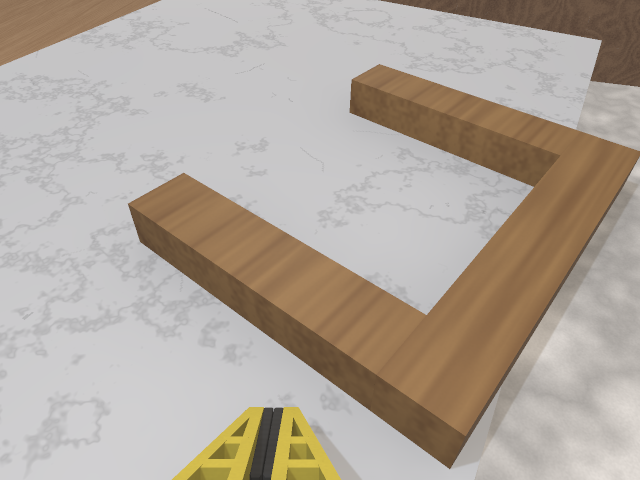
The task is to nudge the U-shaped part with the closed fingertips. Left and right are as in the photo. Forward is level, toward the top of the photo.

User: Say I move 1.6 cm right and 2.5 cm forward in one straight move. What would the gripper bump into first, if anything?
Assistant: The U-shaped part

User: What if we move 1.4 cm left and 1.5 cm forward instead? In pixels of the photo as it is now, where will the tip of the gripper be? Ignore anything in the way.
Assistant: (228, 367)
